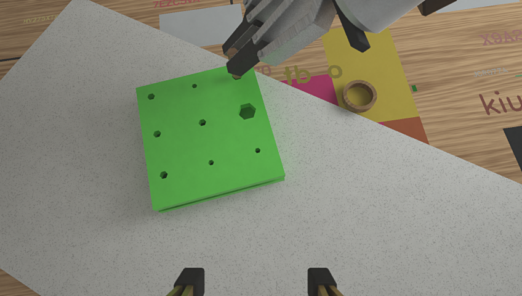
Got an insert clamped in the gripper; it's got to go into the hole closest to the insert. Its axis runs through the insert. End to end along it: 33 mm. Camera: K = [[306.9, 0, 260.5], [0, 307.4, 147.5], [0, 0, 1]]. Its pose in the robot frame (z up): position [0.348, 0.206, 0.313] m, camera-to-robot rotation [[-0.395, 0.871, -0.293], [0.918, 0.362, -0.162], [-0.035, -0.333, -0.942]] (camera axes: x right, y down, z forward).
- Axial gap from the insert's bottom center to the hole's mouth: 4.4 mm
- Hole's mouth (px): (237, 75)
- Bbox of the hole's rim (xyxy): [231, 71, 242, 79]
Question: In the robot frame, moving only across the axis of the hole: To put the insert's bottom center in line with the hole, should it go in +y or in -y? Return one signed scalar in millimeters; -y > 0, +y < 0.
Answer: 1.4
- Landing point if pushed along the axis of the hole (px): (237, 77)
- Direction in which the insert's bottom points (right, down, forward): [0.04, 0.33, 0.94]
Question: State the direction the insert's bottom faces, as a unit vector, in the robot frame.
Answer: [0.00, 0.00, -1.00]
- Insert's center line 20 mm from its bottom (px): (234, 61)
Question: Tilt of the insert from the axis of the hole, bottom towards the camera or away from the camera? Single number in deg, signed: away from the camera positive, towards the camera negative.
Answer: 0
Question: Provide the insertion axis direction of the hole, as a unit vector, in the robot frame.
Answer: [0.00, 0.00, -1.00]
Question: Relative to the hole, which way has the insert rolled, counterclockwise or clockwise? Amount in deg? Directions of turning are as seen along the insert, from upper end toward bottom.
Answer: Hard to tell from this view: probably between 5° clockwise and 23° counterclockwise. I'd look again from closer, or from another side.
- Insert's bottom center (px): (237, 74)
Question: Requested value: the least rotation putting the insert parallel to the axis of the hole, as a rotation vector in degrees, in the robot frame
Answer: [0, 0, 0]
